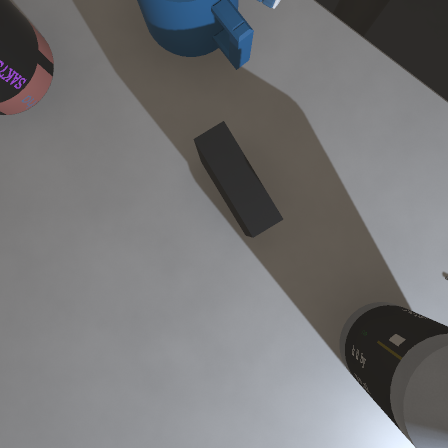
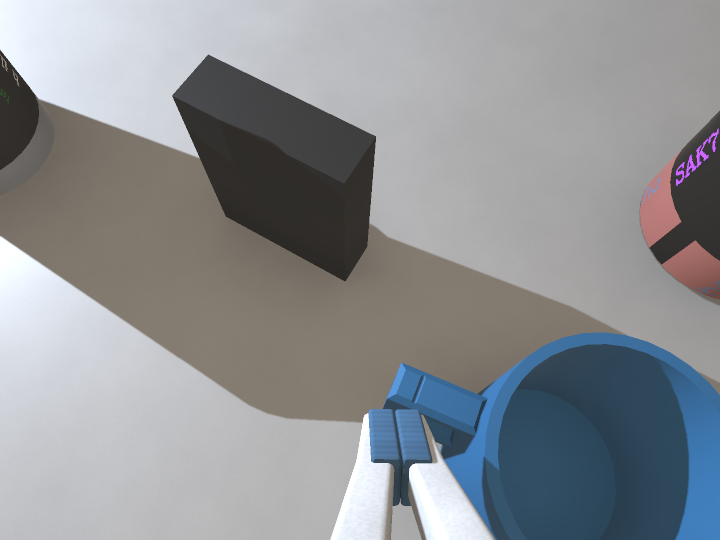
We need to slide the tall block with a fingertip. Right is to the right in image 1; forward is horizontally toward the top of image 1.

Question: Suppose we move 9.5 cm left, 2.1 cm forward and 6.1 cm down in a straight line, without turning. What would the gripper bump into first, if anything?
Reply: The mug
